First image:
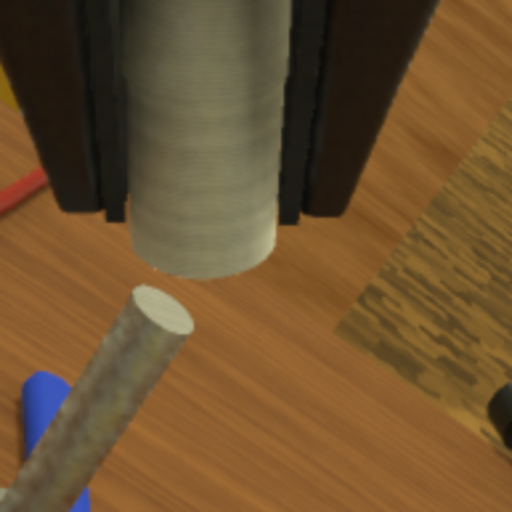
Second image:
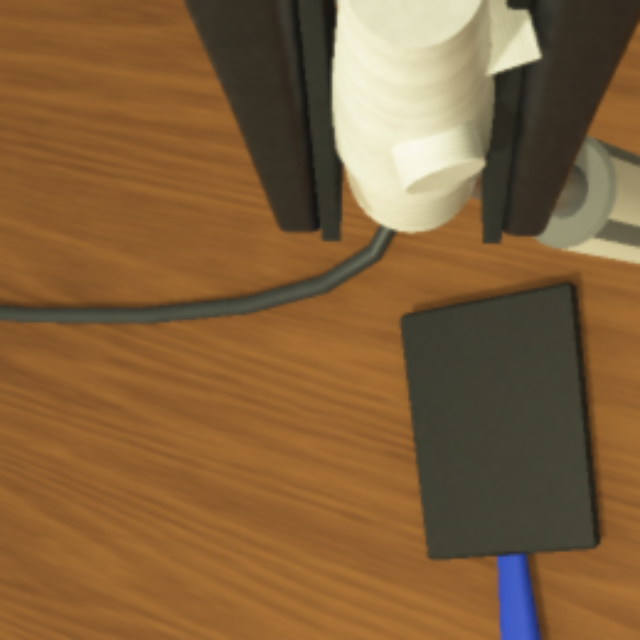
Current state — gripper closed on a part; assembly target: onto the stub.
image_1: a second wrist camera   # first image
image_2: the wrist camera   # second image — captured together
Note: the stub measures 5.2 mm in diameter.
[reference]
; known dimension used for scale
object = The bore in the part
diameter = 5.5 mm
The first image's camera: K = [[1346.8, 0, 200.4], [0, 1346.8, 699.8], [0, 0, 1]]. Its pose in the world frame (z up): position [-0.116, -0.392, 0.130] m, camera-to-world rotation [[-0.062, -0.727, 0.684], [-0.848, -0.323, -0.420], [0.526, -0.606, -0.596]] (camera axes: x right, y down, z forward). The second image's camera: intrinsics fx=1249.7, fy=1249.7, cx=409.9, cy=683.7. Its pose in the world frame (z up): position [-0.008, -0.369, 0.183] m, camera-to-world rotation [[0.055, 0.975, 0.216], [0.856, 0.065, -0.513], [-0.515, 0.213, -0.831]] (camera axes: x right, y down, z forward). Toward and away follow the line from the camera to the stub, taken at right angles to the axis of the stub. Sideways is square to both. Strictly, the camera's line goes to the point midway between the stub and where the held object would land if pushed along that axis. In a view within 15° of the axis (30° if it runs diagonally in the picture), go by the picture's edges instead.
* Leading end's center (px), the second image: (412, 164)
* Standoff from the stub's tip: 6 mm
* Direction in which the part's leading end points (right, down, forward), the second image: [0.00, -0.15, 0.99]
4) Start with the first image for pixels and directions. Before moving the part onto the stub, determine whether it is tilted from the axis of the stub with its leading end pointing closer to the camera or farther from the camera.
Farther
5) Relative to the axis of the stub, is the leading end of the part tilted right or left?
Right
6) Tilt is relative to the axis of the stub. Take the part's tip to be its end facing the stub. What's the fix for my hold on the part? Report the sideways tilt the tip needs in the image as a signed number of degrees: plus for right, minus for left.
-28°
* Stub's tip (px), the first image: (163, 309)
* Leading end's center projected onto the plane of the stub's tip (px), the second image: (446, 173)
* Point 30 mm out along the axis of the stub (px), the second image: (209, 91)
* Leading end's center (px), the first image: (202, 240)
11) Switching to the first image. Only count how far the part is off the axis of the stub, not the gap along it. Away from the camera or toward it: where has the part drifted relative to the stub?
Away from it
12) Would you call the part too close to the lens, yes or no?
No
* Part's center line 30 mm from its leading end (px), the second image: (414, 23)
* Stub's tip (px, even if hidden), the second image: (445, 157)
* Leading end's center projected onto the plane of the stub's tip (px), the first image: (162, 301)
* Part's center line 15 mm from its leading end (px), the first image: (205, 26)
